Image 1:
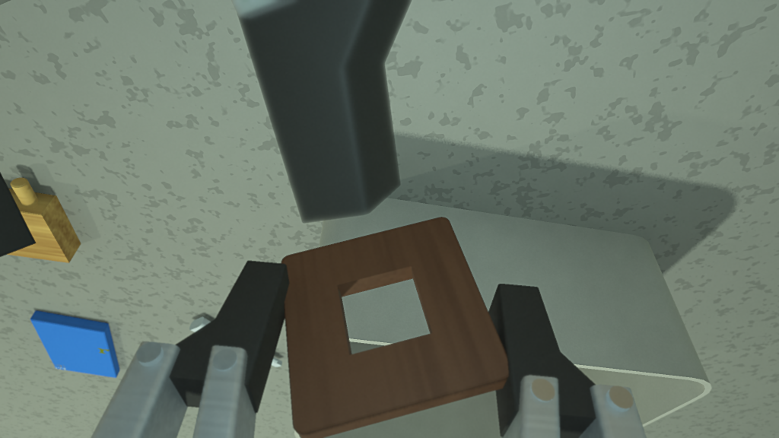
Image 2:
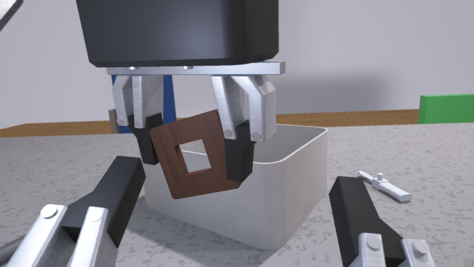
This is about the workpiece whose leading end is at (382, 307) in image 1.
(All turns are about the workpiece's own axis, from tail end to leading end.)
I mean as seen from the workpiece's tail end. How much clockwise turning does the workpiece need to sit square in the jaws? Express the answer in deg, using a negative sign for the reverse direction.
-17
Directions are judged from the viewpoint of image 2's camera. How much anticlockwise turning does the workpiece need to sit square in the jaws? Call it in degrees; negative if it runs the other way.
-17
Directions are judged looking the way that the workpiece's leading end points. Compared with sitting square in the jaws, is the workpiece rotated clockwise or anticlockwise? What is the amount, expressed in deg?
clockwise, 17 deg
